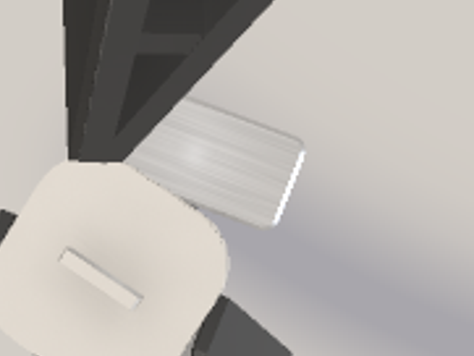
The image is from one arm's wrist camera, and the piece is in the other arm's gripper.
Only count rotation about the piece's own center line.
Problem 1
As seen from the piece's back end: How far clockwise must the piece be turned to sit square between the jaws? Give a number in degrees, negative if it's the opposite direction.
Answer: 12
